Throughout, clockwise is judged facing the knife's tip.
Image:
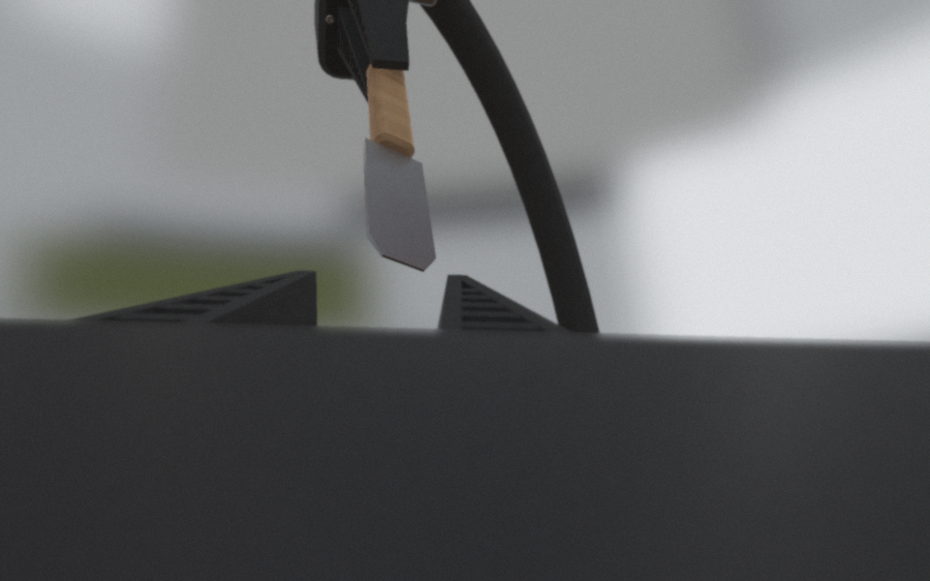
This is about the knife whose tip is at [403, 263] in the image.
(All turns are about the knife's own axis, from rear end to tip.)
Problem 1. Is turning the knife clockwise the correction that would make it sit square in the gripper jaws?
no
